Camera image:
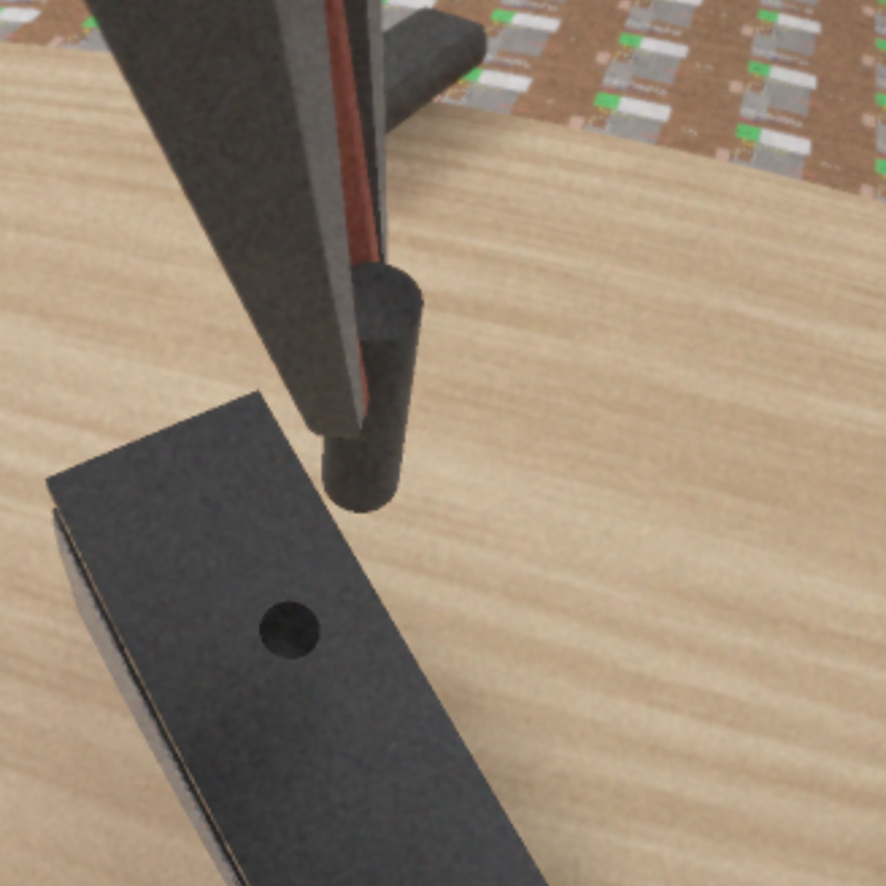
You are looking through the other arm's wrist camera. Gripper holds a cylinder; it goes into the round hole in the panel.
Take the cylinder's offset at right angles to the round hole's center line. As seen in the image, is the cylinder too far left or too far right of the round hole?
Too far right

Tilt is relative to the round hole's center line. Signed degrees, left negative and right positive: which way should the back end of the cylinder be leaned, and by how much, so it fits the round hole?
+6°

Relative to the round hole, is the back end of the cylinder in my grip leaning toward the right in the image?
No

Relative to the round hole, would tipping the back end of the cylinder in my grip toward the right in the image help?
Yes

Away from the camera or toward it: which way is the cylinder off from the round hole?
away

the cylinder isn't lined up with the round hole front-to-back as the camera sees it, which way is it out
back, away from the camera
